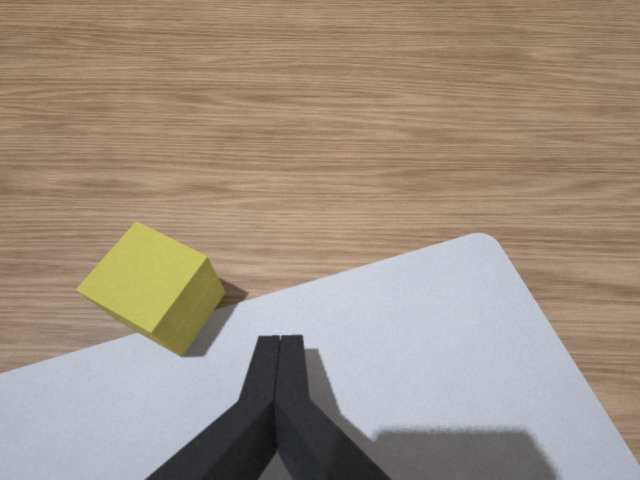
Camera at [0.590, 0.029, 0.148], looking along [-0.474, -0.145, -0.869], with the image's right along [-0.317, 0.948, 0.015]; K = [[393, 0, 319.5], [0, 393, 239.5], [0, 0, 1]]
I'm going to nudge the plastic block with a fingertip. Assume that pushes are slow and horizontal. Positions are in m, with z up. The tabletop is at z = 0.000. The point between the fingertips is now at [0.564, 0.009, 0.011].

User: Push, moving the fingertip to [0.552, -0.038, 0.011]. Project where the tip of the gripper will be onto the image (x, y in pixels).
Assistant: [176, 287]

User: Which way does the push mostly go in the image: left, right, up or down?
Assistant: left

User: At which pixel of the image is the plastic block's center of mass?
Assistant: [159, 291]

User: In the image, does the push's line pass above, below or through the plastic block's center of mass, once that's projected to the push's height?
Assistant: Above it

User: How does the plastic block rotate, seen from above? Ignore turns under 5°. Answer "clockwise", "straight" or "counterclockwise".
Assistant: counterclockwise
